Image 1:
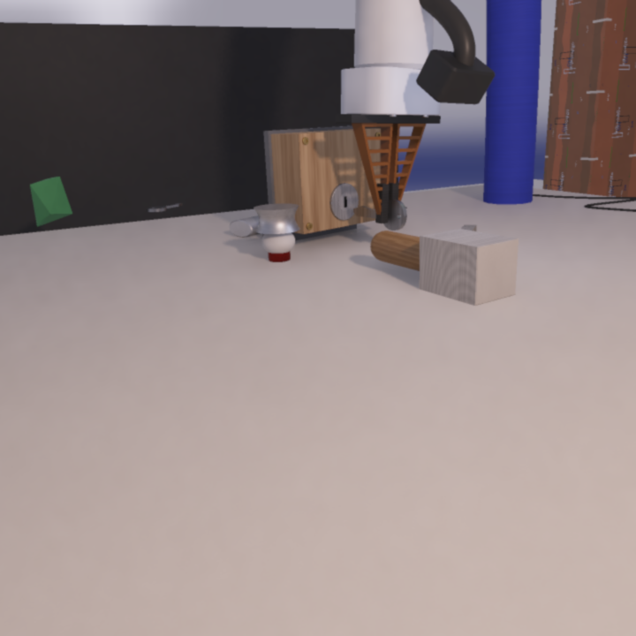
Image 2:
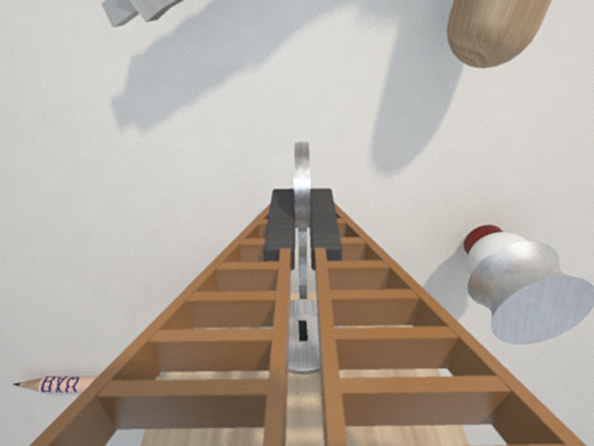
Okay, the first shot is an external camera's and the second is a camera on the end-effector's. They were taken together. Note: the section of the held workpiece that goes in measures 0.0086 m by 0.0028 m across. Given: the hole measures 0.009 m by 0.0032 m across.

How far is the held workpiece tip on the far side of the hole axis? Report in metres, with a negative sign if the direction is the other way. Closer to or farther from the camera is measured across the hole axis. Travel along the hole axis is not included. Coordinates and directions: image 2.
+0.0057

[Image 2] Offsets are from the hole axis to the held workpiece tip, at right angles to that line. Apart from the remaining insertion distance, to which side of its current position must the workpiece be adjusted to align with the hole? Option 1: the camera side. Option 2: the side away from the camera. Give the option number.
1

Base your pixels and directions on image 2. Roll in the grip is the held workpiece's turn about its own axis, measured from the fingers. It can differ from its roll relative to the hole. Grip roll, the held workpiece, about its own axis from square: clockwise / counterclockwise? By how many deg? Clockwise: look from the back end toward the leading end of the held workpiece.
0°

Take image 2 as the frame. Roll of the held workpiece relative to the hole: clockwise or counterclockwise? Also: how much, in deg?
Clockwise, 2°

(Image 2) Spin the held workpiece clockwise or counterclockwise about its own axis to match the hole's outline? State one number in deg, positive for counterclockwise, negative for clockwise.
+2
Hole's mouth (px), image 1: [345, 201]
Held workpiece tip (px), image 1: [354, 210]
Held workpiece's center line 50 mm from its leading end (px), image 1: [400, 215]
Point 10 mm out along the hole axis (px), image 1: [353, 202]
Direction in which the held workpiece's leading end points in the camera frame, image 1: [-0.64, -0.21, 0.74]
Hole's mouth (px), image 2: [303, 330]
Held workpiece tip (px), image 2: [303, 296]
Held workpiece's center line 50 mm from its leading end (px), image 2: [301, 163]
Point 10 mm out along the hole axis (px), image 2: [302, 311]
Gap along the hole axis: 0.0111 m
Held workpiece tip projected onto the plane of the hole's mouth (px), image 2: [303, 317]
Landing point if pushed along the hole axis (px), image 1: [345, 208]

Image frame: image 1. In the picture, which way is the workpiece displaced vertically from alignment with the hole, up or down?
Down
